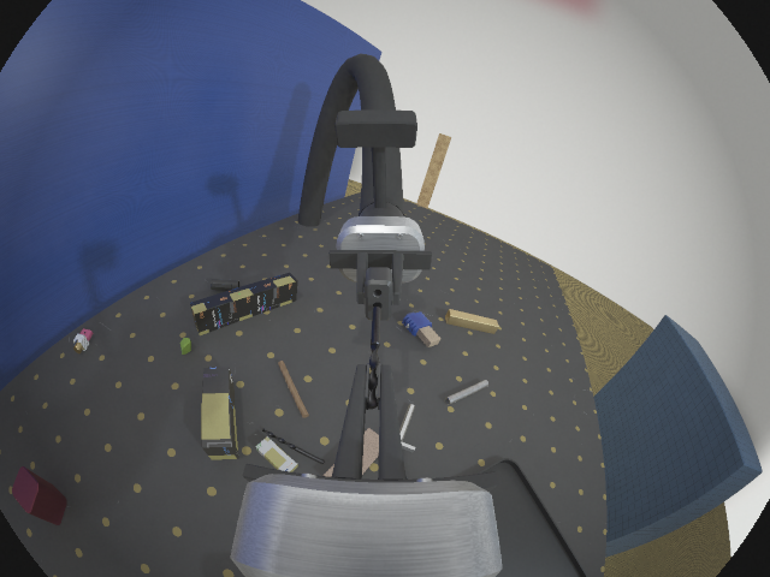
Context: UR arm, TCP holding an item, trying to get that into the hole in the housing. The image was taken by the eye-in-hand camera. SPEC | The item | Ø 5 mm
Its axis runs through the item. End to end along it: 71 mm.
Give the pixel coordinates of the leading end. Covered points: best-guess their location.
(376, 309)
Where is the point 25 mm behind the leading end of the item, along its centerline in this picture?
(375, 336)
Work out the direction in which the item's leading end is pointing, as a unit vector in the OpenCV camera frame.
[0.01, -0.56, 0.83]
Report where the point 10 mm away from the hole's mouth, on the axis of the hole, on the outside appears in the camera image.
(377, 302)
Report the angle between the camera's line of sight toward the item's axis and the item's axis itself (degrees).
38
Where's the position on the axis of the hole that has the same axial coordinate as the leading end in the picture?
(376, 309)
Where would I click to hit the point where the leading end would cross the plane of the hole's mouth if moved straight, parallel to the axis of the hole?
(377, 293)
